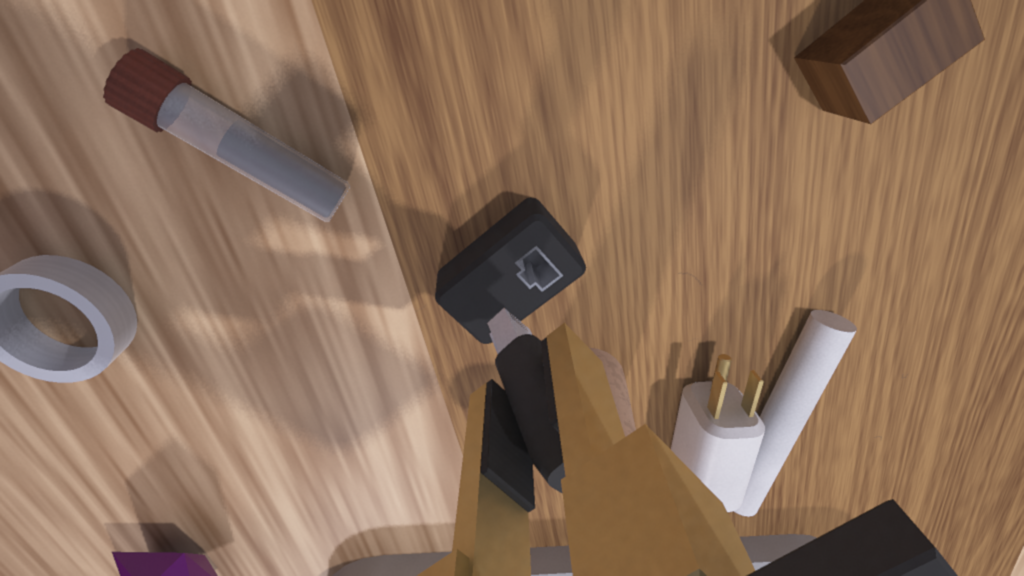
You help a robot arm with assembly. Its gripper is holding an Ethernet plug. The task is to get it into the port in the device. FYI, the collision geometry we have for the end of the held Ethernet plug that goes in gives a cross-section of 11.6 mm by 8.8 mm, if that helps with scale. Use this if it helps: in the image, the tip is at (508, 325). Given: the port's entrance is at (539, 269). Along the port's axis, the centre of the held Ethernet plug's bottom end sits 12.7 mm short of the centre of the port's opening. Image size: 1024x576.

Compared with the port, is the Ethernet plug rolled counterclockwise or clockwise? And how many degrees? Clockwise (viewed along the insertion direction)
Counterclockwise, 2°
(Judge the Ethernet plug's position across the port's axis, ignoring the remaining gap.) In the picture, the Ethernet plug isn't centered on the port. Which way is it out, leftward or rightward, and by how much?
Leftward, 12.3 mm
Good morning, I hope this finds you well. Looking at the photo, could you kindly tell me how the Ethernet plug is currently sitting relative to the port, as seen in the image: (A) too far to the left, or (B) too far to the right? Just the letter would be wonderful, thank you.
A
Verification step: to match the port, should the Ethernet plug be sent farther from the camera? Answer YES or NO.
NO
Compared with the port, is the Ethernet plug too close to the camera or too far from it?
Too far
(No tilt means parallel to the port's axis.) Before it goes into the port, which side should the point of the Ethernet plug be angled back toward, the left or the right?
It should be angled back toward the right.
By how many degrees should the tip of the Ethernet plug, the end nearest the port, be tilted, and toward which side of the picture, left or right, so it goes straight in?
10° to the right
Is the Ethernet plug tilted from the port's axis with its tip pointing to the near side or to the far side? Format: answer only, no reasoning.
Near side
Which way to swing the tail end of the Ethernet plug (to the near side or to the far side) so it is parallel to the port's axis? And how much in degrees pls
Near side, 5°
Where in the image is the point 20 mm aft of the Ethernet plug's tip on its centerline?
(528, 368)
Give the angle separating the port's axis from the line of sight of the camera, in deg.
27°
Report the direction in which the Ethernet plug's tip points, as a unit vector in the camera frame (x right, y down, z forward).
[-0.26, -0.49, 0.83]
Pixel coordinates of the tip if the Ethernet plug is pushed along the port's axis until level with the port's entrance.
(505, 303)
